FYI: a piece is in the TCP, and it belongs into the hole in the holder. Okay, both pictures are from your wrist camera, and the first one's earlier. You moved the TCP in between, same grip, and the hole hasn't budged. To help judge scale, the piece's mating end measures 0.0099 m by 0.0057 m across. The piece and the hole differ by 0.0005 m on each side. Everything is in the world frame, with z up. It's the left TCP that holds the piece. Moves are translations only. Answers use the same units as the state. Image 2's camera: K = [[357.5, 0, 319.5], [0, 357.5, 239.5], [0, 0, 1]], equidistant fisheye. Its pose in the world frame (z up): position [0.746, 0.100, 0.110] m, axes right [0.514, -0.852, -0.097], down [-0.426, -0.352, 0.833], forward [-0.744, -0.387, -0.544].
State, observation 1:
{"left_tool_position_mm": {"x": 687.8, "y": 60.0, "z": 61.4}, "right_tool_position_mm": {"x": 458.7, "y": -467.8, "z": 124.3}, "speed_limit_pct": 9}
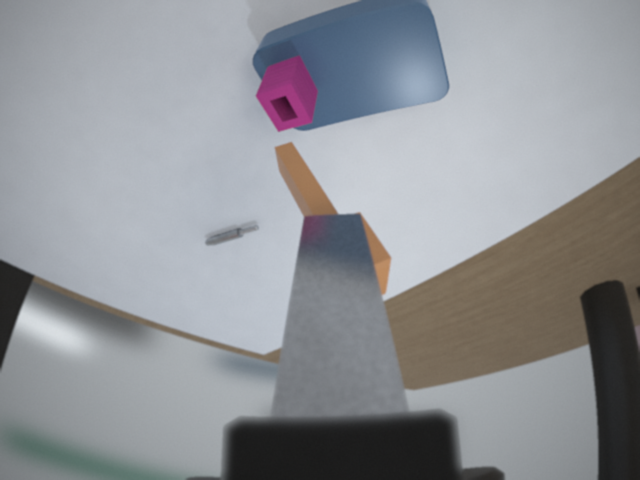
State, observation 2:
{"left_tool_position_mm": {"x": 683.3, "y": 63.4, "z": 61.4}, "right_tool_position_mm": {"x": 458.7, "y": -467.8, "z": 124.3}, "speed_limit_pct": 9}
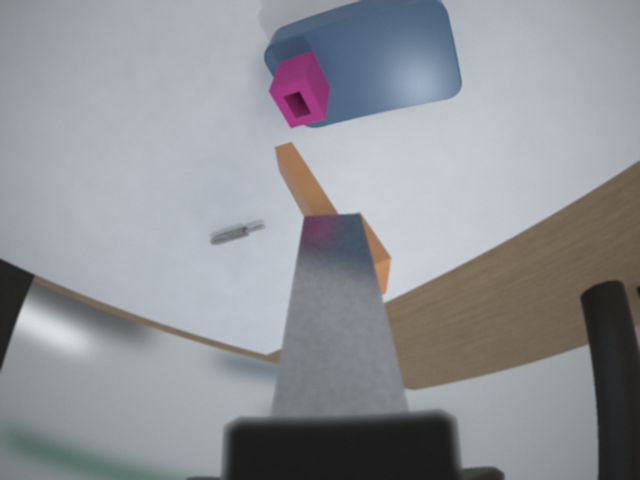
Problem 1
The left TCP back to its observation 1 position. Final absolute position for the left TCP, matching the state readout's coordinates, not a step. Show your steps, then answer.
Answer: Now at {"x": 683.3, "y": 63.4, "z": 61.4}
Move by {"x": 4.5, "y": -3.4, "z": 0.0}
x: 683.3 + 4.5 = 687.8
y: 63.4 - 3.4 = 60.0
z: 61.4 + 0.0 = 61.4
So: {"x": 687.8, "y": 60.0, "z": 61.4}

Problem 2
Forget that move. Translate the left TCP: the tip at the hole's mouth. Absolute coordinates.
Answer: {"x": 683.9, "y": 63.6, "z": 34.0}

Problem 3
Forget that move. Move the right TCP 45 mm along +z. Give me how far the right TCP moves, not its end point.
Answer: {"x": 0.0, "y": 0.0, "z": 45.0}
